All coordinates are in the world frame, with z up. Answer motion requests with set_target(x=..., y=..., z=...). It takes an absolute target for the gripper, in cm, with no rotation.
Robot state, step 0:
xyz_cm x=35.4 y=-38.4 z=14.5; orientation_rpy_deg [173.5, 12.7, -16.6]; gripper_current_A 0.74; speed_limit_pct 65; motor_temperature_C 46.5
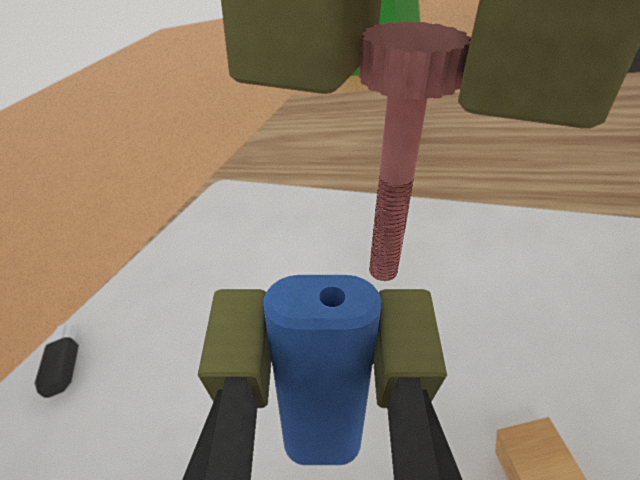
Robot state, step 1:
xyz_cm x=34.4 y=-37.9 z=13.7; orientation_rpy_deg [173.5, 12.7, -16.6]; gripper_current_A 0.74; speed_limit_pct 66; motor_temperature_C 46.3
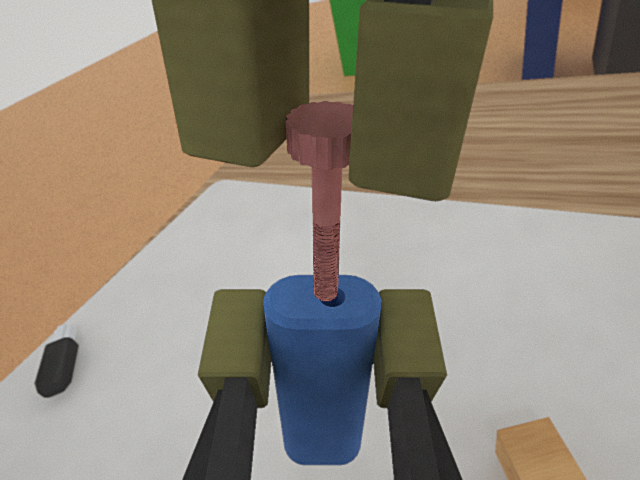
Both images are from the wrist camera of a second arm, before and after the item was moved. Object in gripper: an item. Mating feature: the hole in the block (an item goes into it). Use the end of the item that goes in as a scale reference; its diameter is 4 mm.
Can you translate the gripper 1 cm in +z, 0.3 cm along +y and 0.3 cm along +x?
set_target(x=34.7, y=-37.6, z=14.7)

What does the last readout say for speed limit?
66%

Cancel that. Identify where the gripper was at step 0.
x=35.4 y=-38.4 z=14.5
